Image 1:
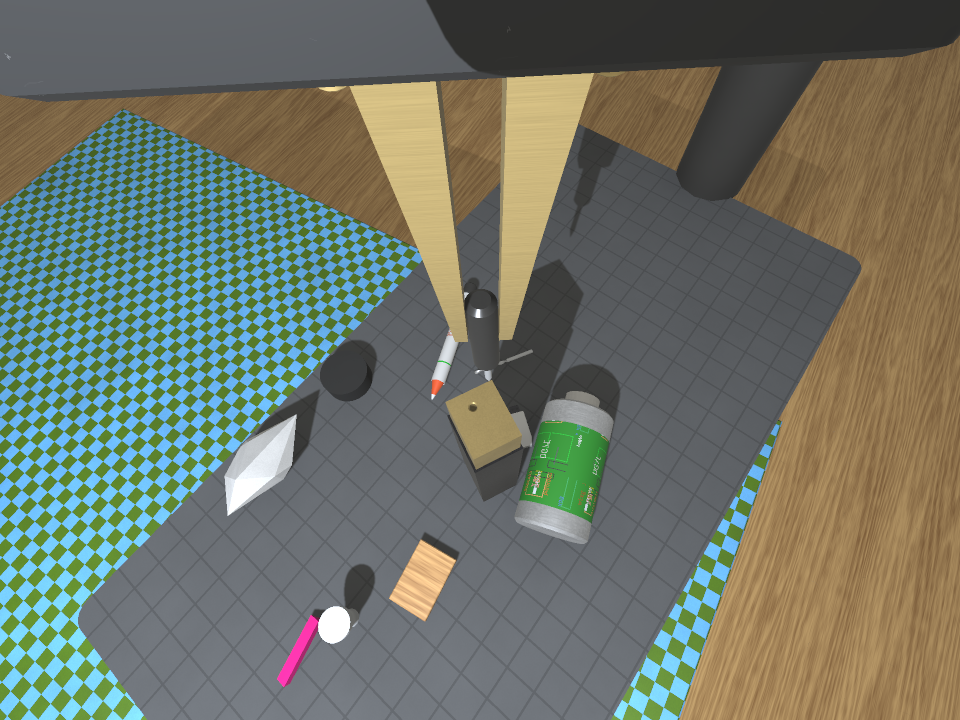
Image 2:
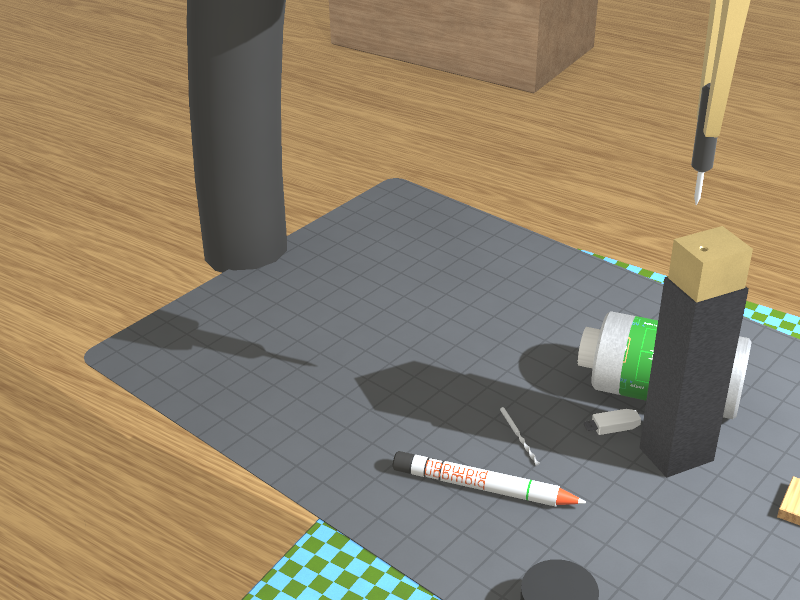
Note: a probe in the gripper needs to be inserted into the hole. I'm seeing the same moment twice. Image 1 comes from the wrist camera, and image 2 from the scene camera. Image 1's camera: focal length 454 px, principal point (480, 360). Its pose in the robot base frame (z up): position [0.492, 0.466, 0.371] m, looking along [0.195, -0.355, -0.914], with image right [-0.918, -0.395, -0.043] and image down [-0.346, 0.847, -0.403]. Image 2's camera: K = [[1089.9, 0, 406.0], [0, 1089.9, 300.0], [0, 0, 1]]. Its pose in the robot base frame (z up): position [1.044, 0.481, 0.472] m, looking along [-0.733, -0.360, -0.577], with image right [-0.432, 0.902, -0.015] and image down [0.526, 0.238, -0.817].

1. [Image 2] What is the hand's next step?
Move the probe 7.5 mm to the right and 6.9 mm toward the viewer. Then slide it straight in.
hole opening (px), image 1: (472, 407)
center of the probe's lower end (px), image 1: (489, 380)
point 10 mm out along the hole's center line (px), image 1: (471, 400)
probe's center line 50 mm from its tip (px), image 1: (483, 328)
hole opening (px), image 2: (703, 248)
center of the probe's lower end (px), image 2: (696, 205)
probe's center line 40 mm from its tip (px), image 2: (706, 137)
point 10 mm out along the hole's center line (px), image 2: (706, 232)
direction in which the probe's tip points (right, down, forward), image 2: [0.03, 0.81, 0.59]
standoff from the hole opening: 22.0 mm
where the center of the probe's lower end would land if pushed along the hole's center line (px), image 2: (690, 240)
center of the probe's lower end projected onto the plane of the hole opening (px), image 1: (490, 396)
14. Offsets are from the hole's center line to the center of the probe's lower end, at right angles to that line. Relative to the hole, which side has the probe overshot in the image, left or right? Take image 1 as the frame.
Right
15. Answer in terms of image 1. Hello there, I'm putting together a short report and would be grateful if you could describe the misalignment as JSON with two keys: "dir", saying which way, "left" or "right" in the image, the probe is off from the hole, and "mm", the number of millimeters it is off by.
{"dir": "right", "mm": 9.1}
